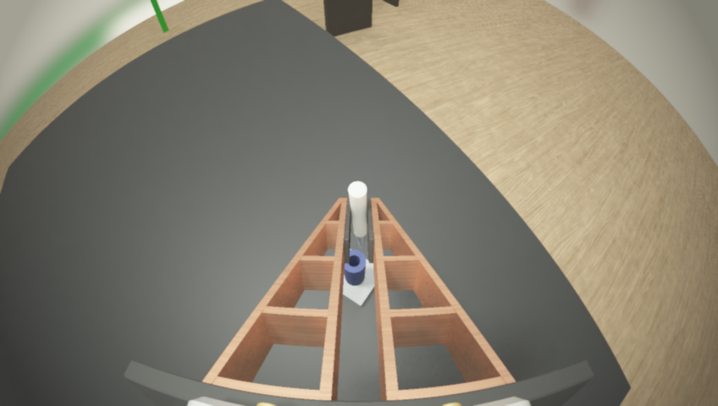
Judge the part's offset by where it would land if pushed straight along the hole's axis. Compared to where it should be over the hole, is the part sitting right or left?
right

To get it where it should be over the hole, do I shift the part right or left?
left

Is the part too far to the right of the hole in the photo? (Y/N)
Y

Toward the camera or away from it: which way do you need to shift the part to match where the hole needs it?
Toward

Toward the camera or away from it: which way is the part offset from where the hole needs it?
Away

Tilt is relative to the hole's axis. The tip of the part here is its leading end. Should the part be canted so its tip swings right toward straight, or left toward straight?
Left

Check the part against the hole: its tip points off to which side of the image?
Right

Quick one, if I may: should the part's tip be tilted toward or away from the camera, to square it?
Toward

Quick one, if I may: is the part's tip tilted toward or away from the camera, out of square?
Away

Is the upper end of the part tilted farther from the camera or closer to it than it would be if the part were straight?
closer
